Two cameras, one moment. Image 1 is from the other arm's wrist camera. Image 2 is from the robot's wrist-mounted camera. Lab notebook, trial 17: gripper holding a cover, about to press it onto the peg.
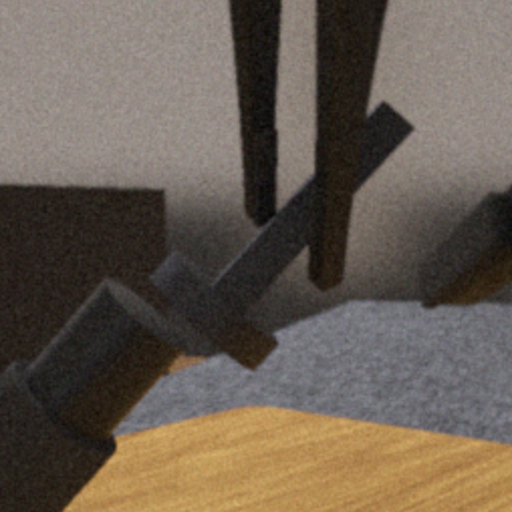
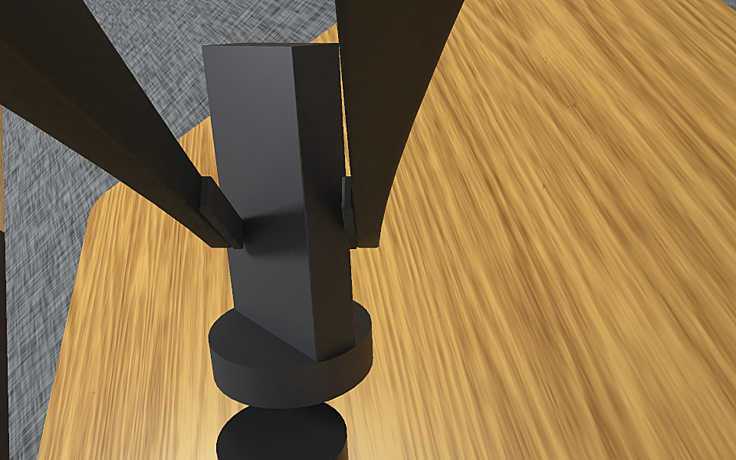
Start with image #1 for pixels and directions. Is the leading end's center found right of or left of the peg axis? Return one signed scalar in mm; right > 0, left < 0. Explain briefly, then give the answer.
Leading end at (202, 323), peg at (146, 314)
Gap along the axis ≈ 5.3 mm
Pushed straight on, it lands at (188, 339)
Its miss has a component of 48.7 px right
Scale that way ≈ 4.07 px/mm
Offset = 48.7 / 4.07 = 12.0 mm
Answer: 12.0

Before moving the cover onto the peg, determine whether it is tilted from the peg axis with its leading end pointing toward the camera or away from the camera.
toward

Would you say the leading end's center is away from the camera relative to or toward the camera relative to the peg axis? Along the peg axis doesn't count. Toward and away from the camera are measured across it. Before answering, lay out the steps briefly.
Image #1: leading end at (202, 323), peg at (146, 314)
Image #2: leading end at (294, 362), peg at (282, 435)
Let g be the gap along the axis, d the offset away from image #1's camera, and s the offset to the right in image #1
s ≈ 12.0 mm
In image #1 it looks 7.5 mm out along the axis: 0.98 g + 0.18 d = 7.5
In image #2 it looks 4.2 mm across the axis (right is positive): -0.48 d + 0.88 s = 4.2
Solving: g = 5.2 mm, d = 13.3 mm
Answer: away
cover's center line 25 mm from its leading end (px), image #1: (270, 250)
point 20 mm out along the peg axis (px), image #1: (200, 251)
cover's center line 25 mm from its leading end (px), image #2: (284, 257)
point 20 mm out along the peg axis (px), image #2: (273, 349)
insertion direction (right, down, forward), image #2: [0.03, 0.93, 0.37]
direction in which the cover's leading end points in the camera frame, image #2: [0.04, 0.94, 0.33]
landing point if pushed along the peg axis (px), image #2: (296, 382)
